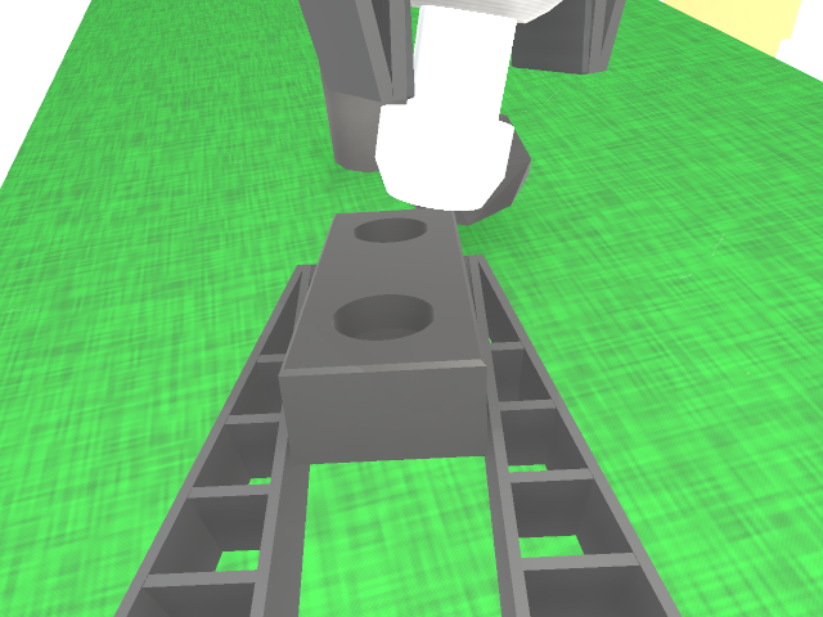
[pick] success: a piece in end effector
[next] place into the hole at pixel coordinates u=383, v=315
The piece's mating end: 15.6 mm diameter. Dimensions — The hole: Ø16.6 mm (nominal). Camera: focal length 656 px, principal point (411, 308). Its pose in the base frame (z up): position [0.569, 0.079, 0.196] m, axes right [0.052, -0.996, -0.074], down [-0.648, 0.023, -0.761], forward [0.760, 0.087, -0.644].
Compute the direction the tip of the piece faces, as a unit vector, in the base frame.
[-0.30, 0.20, -0.93]

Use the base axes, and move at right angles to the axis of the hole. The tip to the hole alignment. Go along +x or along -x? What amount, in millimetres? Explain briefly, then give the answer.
Move right ≈ -8.2 mm, along [0.10, -0.99, -0.03]
Move to the far side ≈ 16.1 mm, along [0.96, 0.10, -0.26]
x: -8.2 × 0.1 + 16.1 × 0.96 = 14.6 mm
Answer: 14.6 mm +x

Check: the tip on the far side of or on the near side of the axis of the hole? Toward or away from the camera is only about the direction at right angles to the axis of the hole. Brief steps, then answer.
Tip at (434, 196), hole at (383, 315)
Gap along the axis ≈ 23.4 mm
Pushed straight in, it lands at (442, 363)
Its miss has a component of 50.8 px to the near side
Scale that way ≈ 3.16 px/mm
Offset = 50.8 / 3.16 = 16.1 mm
Answer: near side

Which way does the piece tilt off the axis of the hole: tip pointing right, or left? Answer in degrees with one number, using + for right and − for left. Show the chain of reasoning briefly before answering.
Tip at (434, 196)
20 mm back along its center line: (463, 19)
If it were straight, that would be at (427, 17)
The difference has a component of 36.7 px right
At about 9.14 px/mm, that's 36.7 / 9.14 = 4.0 mm
Its rear end leans asin(4.0 / 20) = 12° that way, so its tip points left
Answer: -12

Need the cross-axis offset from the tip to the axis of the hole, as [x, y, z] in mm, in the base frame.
[14.7, 9.8, -3.9]
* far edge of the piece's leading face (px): (431, 185)
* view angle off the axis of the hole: 64 degrees
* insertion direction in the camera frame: [0.06, 0.90, 0.43]
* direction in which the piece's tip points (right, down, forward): [-0.14, 0.91, 0.39]
